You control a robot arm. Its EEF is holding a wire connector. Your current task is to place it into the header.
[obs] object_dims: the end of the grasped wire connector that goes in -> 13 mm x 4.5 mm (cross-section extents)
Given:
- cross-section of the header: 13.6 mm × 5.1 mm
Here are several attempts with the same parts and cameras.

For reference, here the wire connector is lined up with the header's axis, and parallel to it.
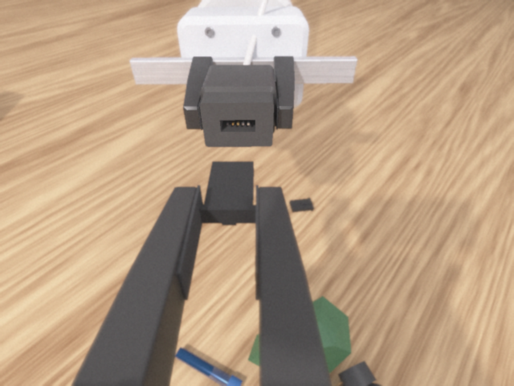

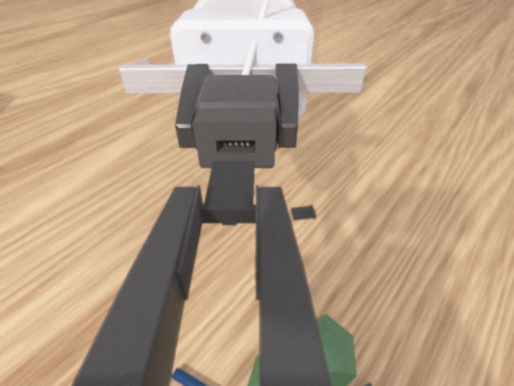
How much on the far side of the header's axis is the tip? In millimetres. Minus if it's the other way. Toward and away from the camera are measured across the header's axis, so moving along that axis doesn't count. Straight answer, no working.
0.0
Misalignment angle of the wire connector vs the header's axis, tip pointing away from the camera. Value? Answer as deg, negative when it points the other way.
0.0
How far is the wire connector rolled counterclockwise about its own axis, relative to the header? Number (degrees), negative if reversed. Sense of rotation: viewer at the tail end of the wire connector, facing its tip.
0.0
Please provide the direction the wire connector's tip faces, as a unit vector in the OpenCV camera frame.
[0.01, -0.66, 0.75]

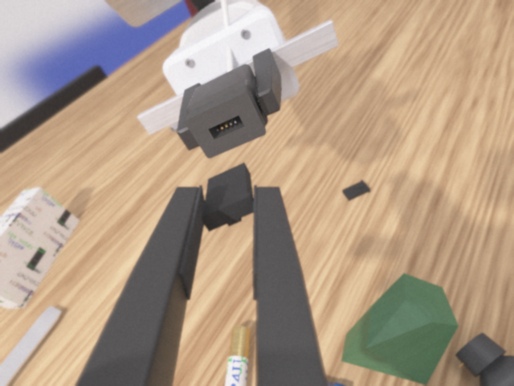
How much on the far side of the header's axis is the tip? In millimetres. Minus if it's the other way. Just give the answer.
3.0
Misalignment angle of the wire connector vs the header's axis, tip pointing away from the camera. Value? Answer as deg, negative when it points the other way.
6.6
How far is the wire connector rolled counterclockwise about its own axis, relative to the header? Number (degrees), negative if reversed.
0.0
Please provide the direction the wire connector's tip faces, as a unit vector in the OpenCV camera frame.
[-0.07, -0.49, 0.87]

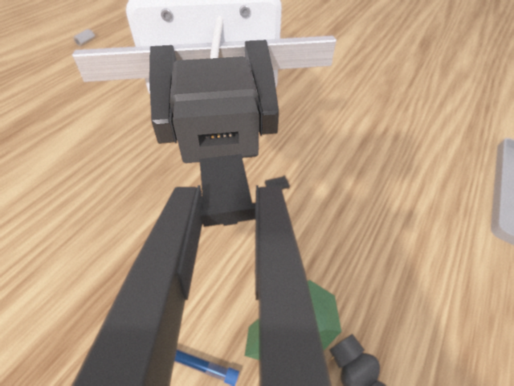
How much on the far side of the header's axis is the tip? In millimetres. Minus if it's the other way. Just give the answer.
0.0
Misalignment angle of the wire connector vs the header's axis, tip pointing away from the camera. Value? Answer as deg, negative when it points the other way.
-0.4
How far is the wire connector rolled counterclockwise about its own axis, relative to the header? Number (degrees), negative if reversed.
0.1
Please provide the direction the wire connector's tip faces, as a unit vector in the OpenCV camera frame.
[-0.18, -0.73, 0.66]

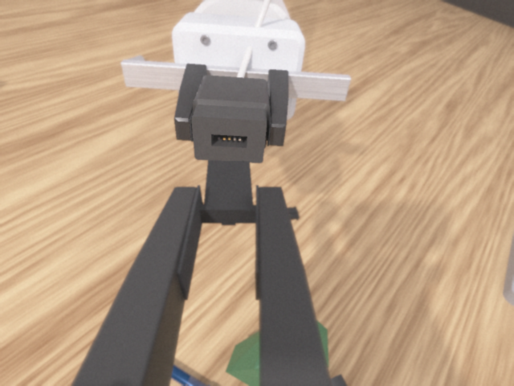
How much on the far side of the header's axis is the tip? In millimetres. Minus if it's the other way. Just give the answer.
-4.1
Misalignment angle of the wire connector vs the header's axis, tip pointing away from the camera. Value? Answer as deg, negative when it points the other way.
-0.1
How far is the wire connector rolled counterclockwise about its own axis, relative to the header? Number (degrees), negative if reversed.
-0.1
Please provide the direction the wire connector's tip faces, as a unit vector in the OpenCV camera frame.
[-0.07, -0.66, 0.75]

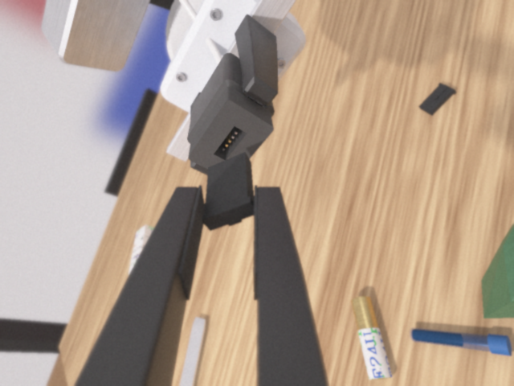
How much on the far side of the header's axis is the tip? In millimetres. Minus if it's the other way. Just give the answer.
-0.1
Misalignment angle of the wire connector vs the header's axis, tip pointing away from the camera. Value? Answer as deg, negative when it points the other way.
-0.3
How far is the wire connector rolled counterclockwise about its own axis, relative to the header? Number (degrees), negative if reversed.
-29.6
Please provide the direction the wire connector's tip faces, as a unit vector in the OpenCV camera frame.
[-0.06, -0.69, 0.73]

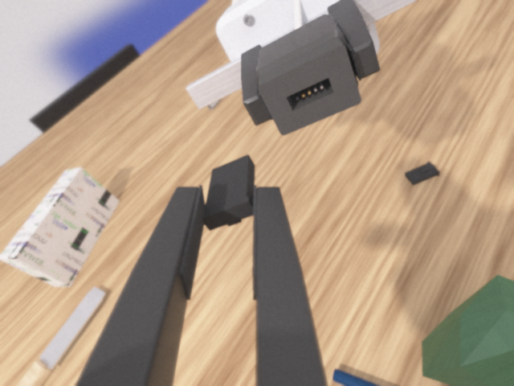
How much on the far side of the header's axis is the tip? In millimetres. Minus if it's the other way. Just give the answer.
18.8
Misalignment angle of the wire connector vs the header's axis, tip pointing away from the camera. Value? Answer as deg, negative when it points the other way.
-0.8
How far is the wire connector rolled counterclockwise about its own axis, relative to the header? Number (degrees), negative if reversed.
-0.9
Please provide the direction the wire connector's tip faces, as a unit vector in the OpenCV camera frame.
[0.00, -0.65, 0.76]

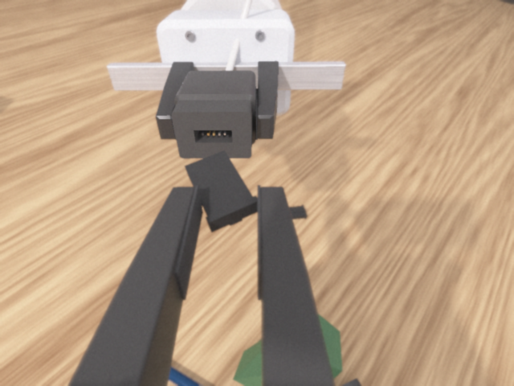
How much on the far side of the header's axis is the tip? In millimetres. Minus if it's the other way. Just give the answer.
-1.7
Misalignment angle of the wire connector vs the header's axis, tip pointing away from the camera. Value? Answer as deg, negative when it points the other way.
-2.6
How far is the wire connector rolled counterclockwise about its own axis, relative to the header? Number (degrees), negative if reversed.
6.3
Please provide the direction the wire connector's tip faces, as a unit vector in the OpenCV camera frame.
[-0.44, -0.70, 0.57]
